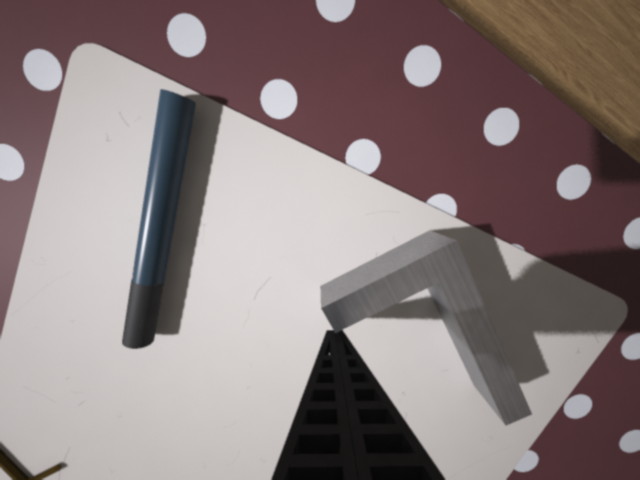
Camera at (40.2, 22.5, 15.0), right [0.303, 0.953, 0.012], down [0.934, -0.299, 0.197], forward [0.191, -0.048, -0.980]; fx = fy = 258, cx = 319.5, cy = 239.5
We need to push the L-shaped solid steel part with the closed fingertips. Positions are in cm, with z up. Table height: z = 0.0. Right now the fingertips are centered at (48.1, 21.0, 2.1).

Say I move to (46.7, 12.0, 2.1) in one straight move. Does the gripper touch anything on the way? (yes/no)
no

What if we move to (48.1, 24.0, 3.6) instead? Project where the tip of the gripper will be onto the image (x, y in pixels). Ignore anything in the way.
(394, 336)

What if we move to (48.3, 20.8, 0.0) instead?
(331, 321)

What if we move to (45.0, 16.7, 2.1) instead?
(241, 309)
